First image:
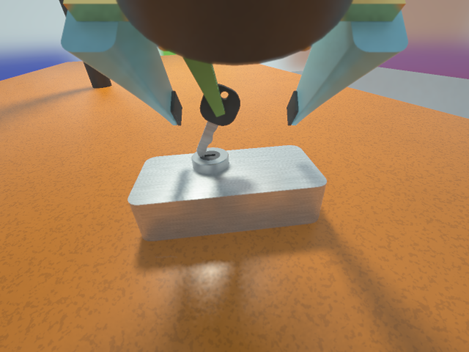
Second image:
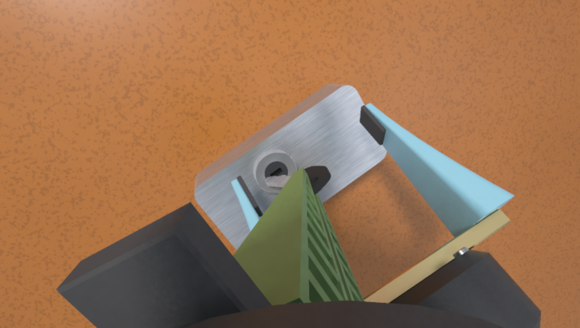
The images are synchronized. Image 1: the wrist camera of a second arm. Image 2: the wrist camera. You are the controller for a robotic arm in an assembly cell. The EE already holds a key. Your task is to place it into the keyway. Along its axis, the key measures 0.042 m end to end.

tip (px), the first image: (200, 155)
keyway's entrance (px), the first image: (210, 155)
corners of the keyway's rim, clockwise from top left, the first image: (204, 154), (215, 153), (215, 155), (204, 156)
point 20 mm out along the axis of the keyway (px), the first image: (206, 122)
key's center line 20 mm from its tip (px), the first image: (212, 125)
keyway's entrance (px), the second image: (276, 172)
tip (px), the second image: (267, 180)
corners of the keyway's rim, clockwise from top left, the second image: (269, 174), (280, 167), (282, 171), (272, 178)
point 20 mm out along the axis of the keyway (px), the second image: (285, 184)
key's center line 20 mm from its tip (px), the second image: (291, 181)
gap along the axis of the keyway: 1 mm
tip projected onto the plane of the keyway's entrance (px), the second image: (267, 179)
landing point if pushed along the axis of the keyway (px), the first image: (200, 156)

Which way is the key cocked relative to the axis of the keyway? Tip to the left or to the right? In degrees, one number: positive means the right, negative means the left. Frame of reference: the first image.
-26
